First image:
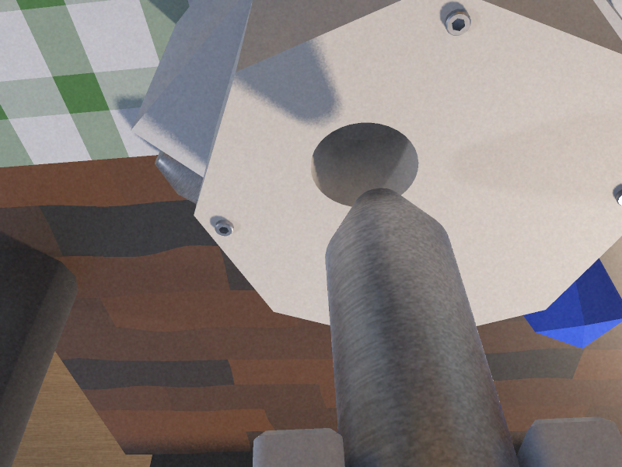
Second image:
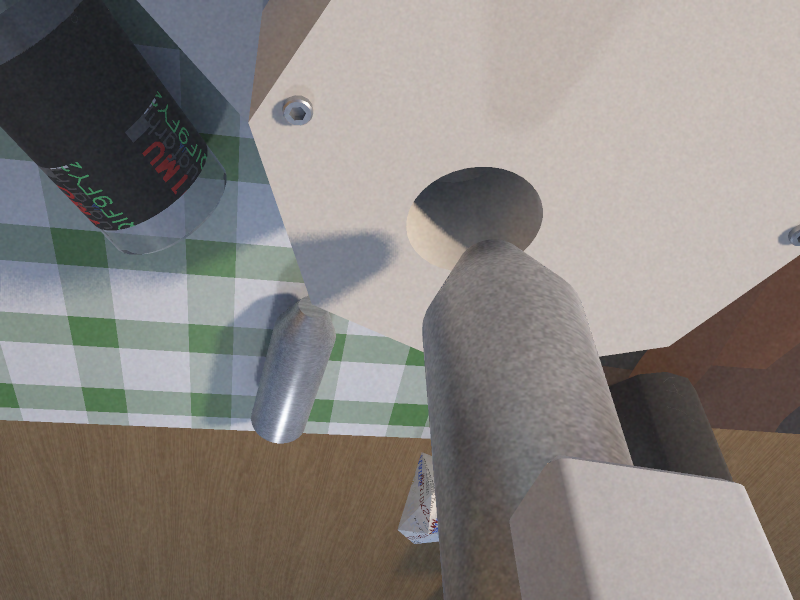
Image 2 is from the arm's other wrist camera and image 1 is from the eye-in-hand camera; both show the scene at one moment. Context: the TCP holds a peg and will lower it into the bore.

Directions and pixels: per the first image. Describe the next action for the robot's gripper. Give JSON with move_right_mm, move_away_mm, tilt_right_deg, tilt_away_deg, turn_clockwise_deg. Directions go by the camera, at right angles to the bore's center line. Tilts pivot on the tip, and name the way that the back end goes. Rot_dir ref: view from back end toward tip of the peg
{"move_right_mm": -2.9, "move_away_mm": -0.2, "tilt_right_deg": -4, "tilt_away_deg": 2, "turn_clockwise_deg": 0}
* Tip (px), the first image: (378, 208)
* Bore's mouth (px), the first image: (364, 167)
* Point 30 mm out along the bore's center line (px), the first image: (368, 253)
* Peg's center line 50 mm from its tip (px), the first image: (413, 392)
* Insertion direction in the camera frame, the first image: [0.03, -0.70, 0.71]
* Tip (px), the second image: (490, 265)
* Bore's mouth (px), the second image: (474, 222)
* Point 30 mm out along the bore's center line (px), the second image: (497, 336)
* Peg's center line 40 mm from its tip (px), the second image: (525, 441)
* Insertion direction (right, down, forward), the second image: [-0.07, -0.72, 0.69]
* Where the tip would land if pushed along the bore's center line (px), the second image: (479, 211)
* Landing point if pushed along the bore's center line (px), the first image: (375, 167)
